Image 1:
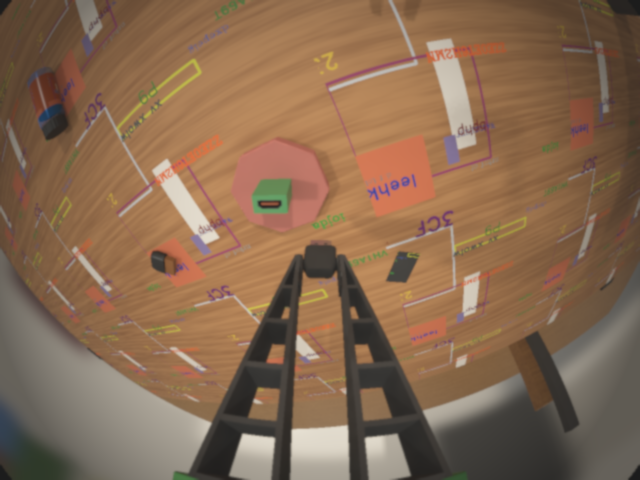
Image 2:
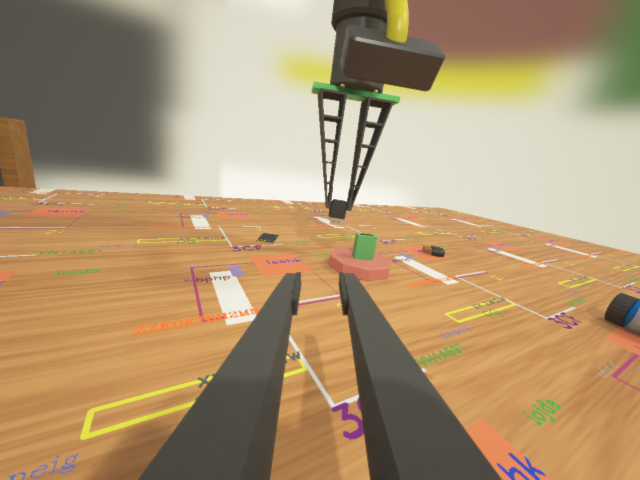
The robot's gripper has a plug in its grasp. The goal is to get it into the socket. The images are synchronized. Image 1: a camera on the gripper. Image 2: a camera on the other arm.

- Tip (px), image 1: [321, 242]
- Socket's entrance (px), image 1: [269, 204]
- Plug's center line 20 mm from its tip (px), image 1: [320, 261]
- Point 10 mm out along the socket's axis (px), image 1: [266, 212]
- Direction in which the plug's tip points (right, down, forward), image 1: [0.04, -0.58, 0.82]
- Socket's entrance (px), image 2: [366, 234]
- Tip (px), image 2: [335, 224]
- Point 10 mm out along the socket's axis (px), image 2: [368, 226]
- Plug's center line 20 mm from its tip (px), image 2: [338, 208]
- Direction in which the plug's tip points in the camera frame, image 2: [-0.16, 0.95, 0.27]
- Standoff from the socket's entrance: 1 mm
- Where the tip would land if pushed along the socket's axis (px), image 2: [334, 225]
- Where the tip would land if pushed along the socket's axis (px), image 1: [321, 241]

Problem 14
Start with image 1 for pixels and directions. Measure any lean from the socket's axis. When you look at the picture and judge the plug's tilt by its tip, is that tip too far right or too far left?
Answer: The tip is too far right.

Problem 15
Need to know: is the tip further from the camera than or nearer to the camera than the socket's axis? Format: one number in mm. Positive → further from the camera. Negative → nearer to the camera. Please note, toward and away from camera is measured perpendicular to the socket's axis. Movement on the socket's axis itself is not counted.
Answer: 22

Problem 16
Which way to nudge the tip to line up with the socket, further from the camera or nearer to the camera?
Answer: Nearer

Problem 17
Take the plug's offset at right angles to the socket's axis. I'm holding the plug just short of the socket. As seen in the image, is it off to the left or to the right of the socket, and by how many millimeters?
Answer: To the right, 37 mm

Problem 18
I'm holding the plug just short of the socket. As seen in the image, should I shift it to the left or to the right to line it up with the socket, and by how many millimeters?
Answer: To the left, 37 mm

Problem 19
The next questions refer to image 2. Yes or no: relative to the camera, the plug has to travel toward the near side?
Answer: Yes
